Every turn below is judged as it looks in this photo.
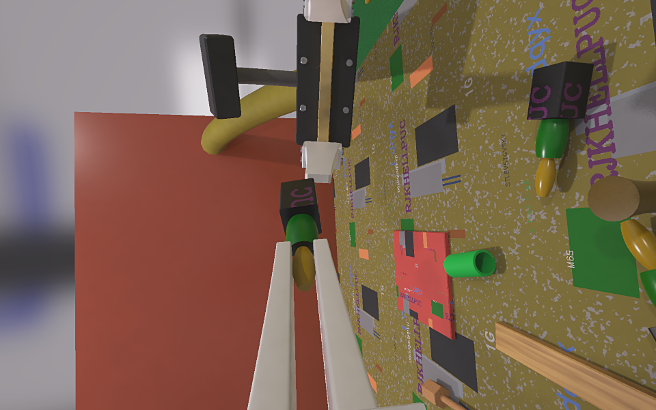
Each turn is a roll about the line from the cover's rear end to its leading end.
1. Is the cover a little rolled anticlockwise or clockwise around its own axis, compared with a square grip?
Anticlockwise
